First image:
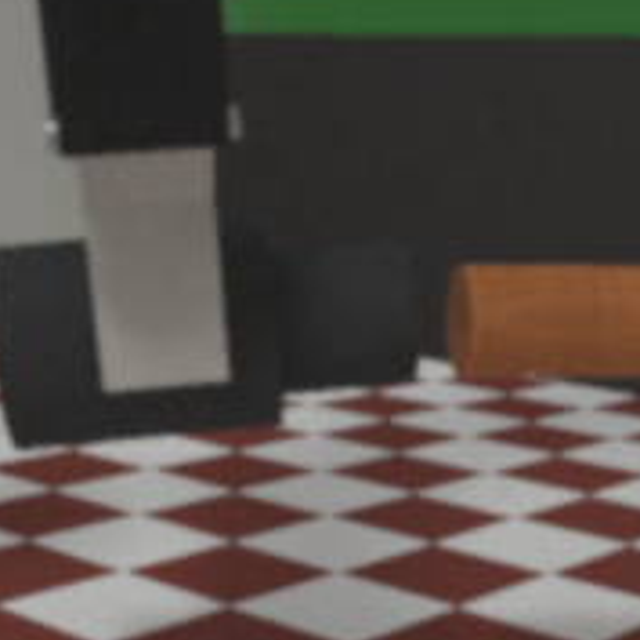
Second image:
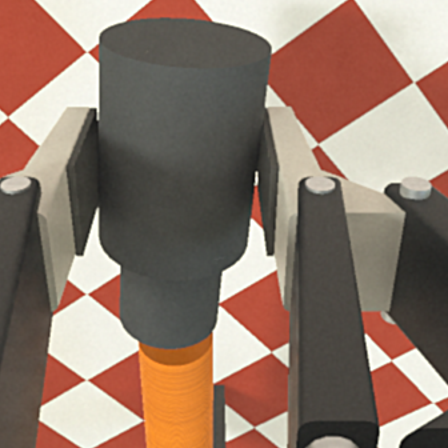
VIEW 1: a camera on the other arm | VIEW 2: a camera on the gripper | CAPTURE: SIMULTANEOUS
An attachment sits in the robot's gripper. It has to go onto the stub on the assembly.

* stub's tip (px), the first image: (458, 321)
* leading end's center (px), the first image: (409, 312)
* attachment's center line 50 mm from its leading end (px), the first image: (118, 339)
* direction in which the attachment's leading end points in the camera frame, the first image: [0.99, -0.11, 0.07]
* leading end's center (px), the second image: (168, 314)
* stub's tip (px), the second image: (175, 335)
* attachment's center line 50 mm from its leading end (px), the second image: (180, 127)
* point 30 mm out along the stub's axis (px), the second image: (172, 244)
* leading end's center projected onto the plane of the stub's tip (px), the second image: (170, 340)
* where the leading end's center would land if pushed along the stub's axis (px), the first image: (460, 312)
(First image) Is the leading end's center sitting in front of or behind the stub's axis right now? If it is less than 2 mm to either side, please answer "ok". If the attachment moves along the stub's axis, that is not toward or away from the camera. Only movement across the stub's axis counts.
ok
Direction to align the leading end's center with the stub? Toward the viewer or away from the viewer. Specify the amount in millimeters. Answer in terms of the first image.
away, 1.5 mm
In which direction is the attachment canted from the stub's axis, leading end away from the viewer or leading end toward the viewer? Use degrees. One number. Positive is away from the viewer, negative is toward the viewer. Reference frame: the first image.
-5
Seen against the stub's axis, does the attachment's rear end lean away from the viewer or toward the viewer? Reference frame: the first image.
away
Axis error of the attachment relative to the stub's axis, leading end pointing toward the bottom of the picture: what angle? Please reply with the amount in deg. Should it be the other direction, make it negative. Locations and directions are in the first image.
-5
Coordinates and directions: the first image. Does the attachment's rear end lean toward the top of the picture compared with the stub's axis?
no
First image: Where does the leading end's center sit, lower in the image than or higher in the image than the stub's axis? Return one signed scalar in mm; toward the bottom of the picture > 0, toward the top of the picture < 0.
-1.4
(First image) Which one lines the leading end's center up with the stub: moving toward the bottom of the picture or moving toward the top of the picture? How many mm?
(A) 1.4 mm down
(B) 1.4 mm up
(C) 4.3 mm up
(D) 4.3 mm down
A
